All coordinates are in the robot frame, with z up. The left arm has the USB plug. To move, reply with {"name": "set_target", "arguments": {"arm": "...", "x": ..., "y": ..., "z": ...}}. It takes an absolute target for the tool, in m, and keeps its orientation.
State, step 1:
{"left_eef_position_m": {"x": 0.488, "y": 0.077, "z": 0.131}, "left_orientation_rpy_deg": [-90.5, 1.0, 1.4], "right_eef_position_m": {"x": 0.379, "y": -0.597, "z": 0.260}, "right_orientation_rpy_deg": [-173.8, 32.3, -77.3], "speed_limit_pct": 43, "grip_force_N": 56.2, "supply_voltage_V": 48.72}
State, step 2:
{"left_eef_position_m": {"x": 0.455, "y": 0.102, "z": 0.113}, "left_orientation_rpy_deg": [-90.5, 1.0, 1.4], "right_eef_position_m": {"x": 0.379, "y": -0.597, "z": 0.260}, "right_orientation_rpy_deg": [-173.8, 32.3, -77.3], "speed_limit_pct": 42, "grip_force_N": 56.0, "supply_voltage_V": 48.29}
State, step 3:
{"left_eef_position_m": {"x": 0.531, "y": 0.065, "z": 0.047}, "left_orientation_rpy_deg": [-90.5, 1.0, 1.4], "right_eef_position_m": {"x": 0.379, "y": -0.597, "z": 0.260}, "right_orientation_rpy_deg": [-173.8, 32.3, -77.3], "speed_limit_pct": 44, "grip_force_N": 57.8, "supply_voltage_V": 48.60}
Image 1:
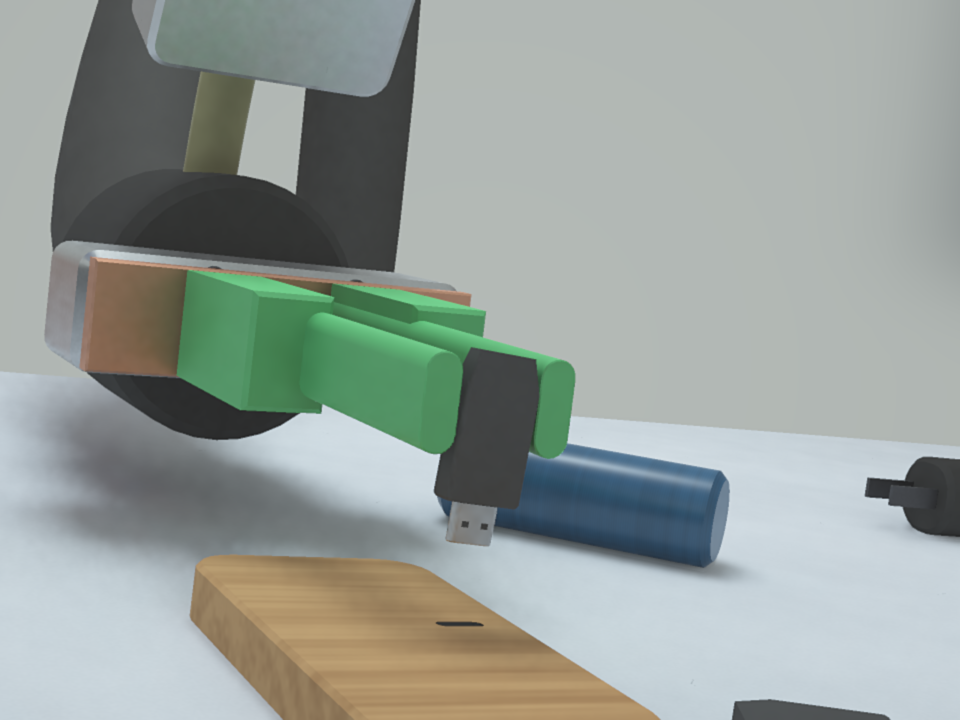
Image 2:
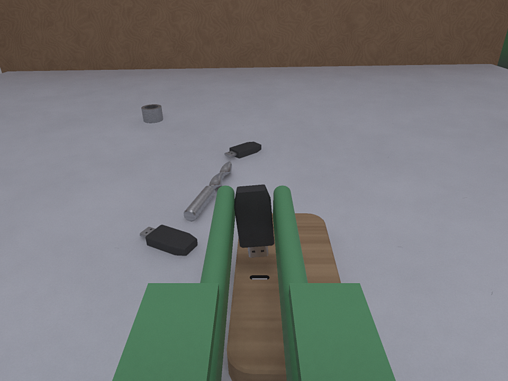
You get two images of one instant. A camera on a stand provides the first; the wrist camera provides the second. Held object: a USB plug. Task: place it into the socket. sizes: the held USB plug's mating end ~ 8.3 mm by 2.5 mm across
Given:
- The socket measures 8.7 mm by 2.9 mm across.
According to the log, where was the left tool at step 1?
{"x": 0.488, "y": 0.077, "z": 0.131}
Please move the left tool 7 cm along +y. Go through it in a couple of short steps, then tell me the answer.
Now at {"x": 0.531, "y": 0.065, "z": 0.047}
Move by {"x": 0.000, "y": 0.070, "z": 0.000}
x: 0.531 + 0.000 = 0.531
y: 0.065 + 0.070 = 0.135
z: 0.047 + 0.000 = 0.047
Final answer: {"name": "set_target", "arguments": {"arm": "left", "x": 0.531, "y": 0.135, "z": 0.047}}
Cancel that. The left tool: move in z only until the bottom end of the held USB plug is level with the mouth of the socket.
{"name": "set_target", "arguments": {"arm": "left", "x": 0.531, "y": 0.065, "z": 0.034}}
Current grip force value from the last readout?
57.8 N
